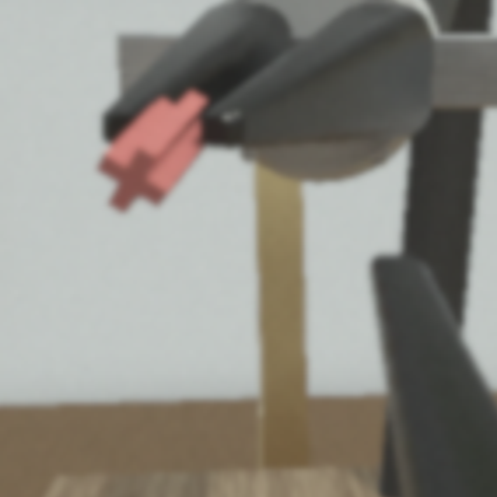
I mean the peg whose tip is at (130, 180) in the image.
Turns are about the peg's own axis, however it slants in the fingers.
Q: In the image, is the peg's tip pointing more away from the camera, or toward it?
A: Toward
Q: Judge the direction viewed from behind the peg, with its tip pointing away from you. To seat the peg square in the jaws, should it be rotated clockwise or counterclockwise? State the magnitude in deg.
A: Clockwise, 31.4°
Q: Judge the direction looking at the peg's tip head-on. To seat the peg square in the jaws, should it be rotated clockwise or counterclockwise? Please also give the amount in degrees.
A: Counterclockwise, 31.4°
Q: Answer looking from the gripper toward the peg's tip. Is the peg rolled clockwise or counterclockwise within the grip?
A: Counterclockwise
